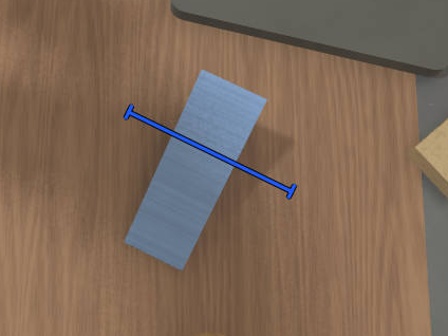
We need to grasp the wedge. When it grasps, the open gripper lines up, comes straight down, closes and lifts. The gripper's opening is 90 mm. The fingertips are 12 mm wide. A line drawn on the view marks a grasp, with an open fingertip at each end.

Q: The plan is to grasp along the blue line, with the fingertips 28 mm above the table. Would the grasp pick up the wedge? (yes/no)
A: yes
